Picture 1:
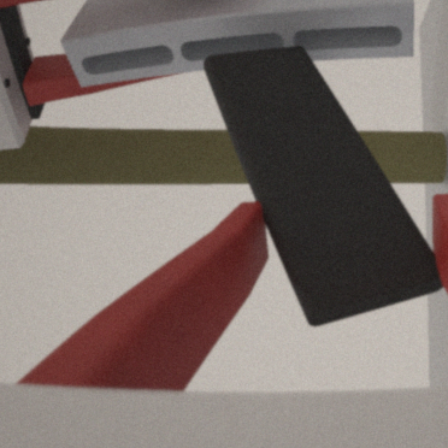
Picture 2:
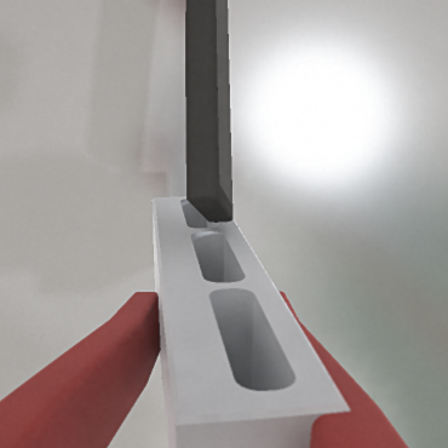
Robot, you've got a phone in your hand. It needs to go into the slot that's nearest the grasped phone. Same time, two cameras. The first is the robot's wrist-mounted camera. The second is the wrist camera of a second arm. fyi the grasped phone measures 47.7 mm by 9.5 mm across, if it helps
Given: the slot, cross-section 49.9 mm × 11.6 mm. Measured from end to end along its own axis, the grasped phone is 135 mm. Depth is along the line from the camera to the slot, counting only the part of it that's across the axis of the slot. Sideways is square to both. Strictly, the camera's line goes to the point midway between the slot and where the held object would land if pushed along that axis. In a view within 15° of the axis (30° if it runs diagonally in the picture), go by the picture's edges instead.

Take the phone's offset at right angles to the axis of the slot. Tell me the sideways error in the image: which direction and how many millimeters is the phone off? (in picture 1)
Right, 12.0 mm
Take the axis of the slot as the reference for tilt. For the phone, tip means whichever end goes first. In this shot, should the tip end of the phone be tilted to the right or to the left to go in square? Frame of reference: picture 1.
It should be tilted to the right.
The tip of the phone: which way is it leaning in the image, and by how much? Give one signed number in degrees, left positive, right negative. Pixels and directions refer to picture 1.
21.8°
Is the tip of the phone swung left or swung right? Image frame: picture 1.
It's swung left.
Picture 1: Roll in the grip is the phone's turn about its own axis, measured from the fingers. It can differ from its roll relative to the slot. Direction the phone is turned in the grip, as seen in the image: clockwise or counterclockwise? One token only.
clockwise
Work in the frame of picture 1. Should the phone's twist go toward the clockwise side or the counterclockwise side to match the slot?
counterclockwise
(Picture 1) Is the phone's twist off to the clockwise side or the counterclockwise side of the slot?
clockwise
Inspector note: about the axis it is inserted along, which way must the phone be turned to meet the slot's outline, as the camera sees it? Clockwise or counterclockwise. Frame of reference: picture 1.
counterclockwise
